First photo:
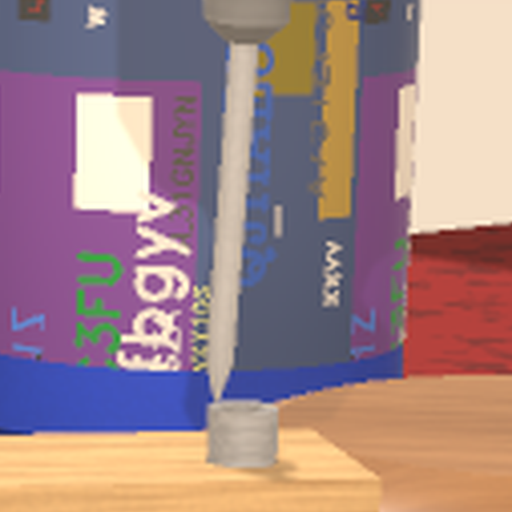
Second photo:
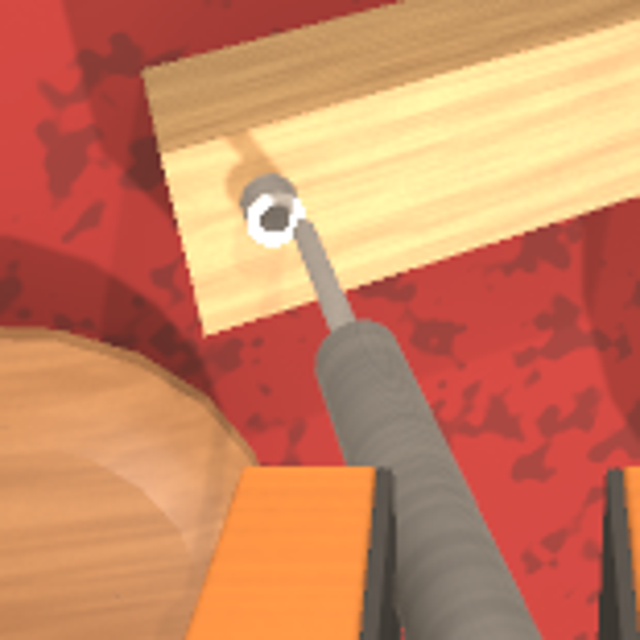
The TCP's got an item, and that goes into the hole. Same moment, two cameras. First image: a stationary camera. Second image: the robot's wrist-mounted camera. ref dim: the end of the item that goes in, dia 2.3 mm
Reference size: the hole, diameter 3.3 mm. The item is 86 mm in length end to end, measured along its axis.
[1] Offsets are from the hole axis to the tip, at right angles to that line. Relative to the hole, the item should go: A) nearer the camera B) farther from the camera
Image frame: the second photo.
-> A
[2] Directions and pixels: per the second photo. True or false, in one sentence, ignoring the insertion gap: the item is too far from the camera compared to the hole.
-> True, it is too far from the camera.
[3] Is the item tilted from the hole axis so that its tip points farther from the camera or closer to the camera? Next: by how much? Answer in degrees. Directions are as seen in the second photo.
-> 6 degrees farther
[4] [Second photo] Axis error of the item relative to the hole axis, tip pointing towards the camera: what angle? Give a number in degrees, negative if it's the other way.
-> -6
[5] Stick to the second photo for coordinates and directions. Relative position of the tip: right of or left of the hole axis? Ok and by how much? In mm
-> 2.2 mm right
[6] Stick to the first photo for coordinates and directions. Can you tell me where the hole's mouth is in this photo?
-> [243, 407]
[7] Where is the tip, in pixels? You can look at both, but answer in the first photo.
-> [216, 401]
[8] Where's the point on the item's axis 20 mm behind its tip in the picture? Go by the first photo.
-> [234, 167]
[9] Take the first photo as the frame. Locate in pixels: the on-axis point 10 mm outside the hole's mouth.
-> [248, 288]
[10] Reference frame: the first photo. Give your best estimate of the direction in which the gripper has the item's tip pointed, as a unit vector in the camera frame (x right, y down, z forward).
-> [-0.04, 0.93, 0.37]
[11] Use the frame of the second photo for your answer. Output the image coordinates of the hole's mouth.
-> [275, 219]
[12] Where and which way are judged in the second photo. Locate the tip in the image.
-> [298, 218]
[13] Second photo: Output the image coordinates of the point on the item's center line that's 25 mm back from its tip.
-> [341, 322]
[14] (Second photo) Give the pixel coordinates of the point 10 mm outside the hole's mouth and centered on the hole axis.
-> [293, 265]
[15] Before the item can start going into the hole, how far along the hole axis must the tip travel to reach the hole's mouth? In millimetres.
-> 0.4 mm
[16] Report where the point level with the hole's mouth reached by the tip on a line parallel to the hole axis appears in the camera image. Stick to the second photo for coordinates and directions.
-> [297, 216]
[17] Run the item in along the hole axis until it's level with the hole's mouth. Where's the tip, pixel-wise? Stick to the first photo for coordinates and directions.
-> [216, 406]
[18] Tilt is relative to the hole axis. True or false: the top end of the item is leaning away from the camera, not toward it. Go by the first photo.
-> False
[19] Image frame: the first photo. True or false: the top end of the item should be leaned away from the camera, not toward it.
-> True
